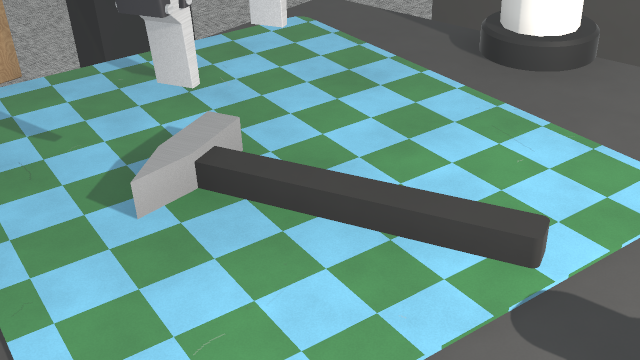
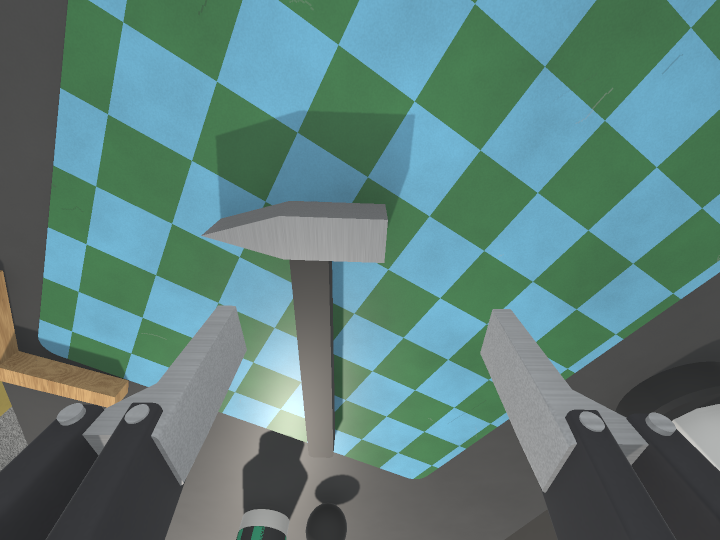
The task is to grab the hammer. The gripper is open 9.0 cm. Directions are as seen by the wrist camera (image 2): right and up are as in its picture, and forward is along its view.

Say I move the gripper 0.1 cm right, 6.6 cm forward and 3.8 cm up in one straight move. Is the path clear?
No.

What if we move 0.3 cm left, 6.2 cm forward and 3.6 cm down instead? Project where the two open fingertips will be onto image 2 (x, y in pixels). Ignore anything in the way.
(278, 370) and (435, 372)

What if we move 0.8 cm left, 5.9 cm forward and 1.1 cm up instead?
(268, 289) and (428, 291)
